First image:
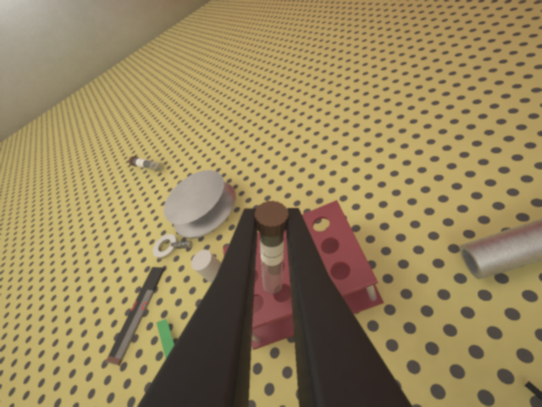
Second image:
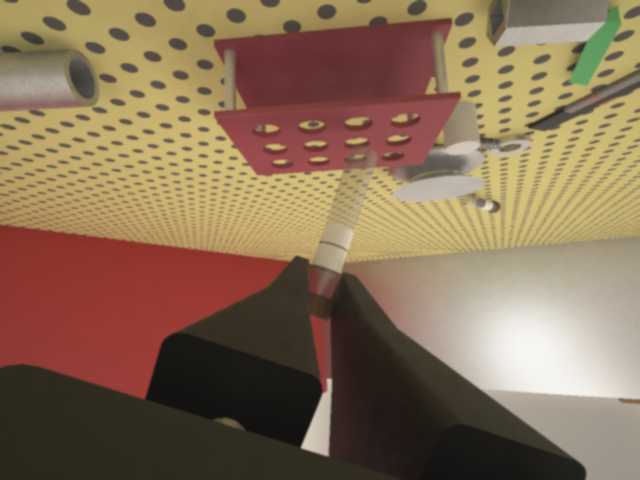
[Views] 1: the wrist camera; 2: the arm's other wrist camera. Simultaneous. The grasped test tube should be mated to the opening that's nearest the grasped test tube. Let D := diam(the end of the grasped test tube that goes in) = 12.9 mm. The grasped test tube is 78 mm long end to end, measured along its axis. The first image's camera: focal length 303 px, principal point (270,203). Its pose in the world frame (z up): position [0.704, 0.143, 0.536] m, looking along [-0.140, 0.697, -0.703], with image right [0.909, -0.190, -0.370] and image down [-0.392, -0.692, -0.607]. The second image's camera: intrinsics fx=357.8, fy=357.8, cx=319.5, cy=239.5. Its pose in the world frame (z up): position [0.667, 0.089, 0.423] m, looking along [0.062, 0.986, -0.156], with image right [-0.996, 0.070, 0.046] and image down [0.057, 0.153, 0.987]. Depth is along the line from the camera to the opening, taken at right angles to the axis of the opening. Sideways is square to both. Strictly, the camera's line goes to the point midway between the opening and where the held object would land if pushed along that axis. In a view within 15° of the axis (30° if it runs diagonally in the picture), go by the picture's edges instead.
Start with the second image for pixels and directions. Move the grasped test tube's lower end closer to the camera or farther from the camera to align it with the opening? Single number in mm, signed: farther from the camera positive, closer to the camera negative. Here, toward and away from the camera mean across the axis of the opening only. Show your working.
The second image: leading end at (364,151), opening at (358,124)
The first image: leading end at (272,285), opening at (282,292)
Let g be the gap along the axis, d the offset away from the second image's camera, and s the offset to the right in the second image
s ≈ 2.1 mm
In the second image it looks 12.3 mm out along the axis: 0.9 g + 0.44 d = 12.3
In the first image it looks 8.0 mm out along the axis: 0.51 g + 0.81 d + 0.3 s = 8.0
Solving: g = 13.3 mm, d = 0.7 mm
Answer: -0.7
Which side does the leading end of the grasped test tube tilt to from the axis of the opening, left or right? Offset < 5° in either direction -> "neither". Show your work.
Leading end at (364,151)
50 mm back along its center line: (331,253)
If it were straight, that would be at (372,259)
The difference has a component of 39.9 px left
At about 2.3 px/mm, that's 39.9 / 2.3 = 17.3 mm
Its back end leans asin(17.3 / 50) = 20° that way, so its leading end points right
Answer: right
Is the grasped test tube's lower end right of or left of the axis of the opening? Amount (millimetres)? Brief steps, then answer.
Leading end at (364,151), opening at (358,124)
Gap along the axis ≈ 13.5 mm
Pushed straight in, it lands at (362,124)
Its miss has a component of 4.6 px right
Scale that way ≈ 2.16 px/mm
Offset = 4.6 / 2.16 = 2.1 mm
Answer: right, 2.1 mm
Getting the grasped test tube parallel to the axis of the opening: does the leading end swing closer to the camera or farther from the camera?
closer
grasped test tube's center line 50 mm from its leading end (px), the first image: (271,244)
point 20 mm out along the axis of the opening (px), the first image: (271,280)
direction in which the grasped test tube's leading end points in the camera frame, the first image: [0.01, 0.65, 0.76]
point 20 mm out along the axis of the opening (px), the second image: (360,165)
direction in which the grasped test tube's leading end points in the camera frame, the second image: [0.31, -0.93, 0.20]
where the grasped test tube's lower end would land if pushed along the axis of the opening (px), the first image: (279,293)
